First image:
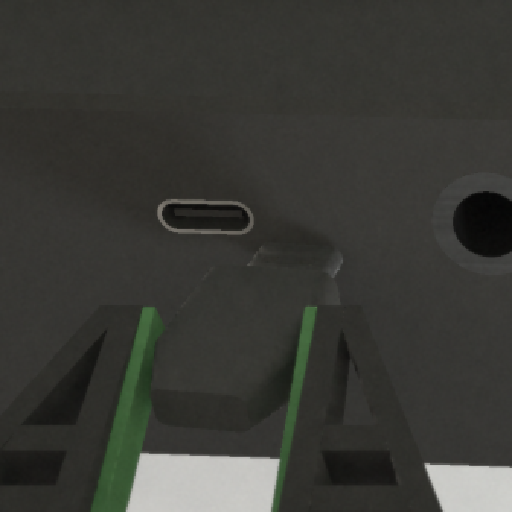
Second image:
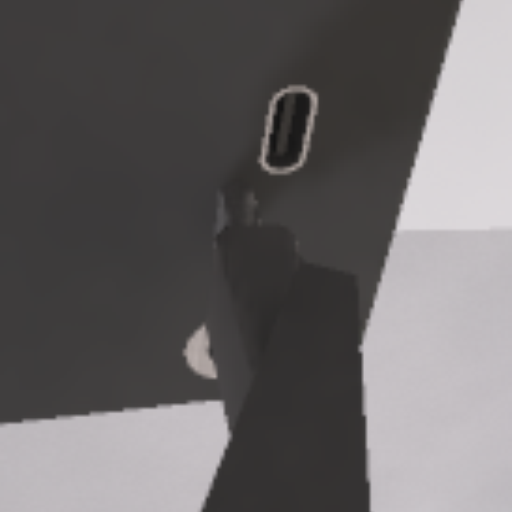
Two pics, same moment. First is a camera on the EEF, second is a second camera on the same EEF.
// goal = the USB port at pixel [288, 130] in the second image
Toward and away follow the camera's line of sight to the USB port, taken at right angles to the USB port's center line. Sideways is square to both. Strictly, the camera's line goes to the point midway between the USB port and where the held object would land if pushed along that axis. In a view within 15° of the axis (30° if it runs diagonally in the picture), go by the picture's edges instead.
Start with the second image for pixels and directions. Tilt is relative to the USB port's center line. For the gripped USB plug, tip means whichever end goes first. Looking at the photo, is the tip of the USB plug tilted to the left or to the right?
To the right.
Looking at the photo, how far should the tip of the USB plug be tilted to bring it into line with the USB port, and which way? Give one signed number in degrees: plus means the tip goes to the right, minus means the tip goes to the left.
-2°
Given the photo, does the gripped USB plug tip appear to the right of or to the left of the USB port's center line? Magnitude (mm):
Left, 6.2 mm
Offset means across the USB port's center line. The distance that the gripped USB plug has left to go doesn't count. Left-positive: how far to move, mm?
-6.2 mm
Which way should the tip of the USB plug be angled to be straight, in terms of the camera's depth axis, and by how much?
Toward the camera, 6°
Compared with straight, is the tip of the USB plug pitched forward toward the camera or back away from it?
The tip is pitched back away from the camera.
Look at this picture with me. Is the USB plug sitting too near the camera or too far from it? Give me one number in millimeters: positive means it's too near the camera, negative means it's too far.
-7.5 mm
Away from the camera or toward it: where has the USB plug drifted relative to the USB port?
Away from it
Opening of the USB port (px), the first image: (205, 216)
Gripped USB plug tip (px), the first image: (302, 253)
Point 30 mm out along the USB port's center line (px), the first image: (78, 387)
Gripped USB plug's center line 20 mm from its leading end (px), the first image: (223, 374)
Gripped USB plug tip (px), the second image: (232, 216)
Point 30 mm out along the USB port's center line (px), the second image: (398, 445)
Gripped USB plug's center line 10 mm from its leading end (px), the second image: (254, 305)
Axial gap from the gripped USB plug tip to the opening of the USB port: 0.5 mm
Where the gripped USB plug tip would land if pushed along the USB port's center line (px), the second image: (230, 211)
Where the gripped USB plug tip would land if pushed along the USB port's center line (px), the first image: (303, 251)
